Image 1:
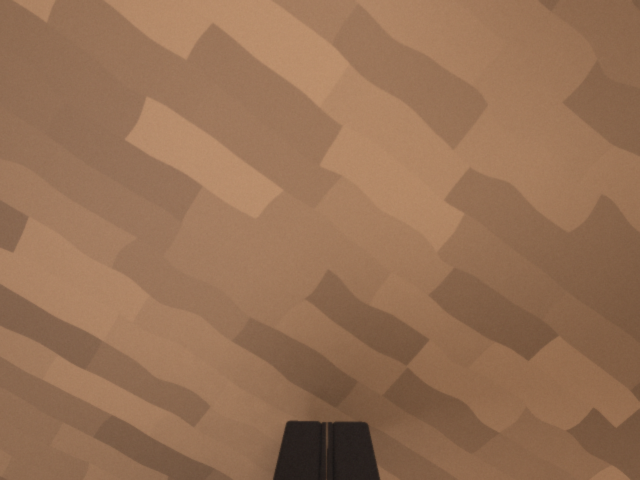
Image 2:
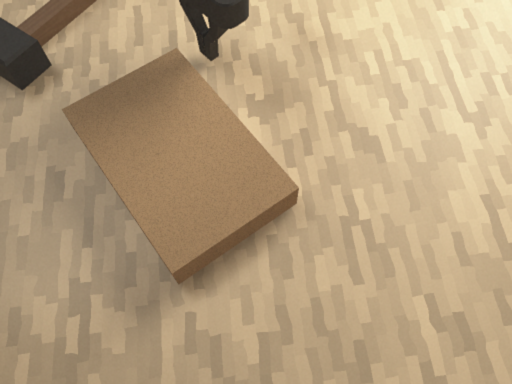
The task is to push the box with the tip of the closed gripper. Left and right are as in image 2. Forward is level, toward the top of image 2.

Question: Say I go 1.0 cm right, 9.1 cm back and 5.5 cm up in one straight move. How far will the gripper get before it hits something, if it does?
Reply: All the way
